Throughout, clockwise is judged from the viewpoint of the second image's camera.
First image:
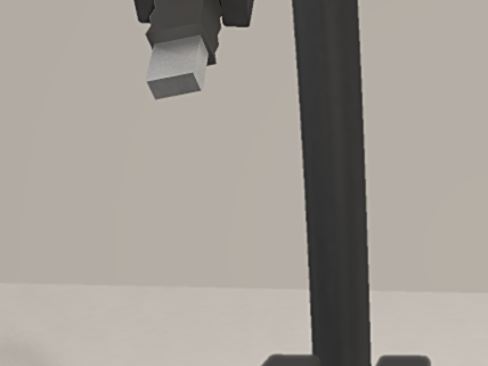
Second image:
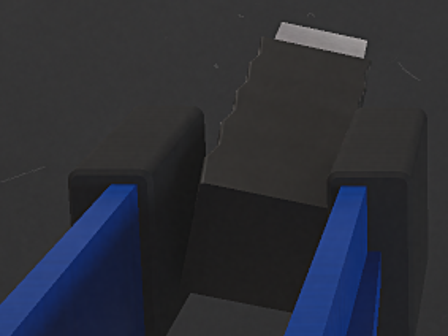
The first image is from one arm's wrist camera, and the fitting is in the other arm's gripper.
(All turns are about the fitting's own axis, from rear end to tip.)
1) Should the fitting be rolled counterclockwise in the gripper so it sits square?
Yes
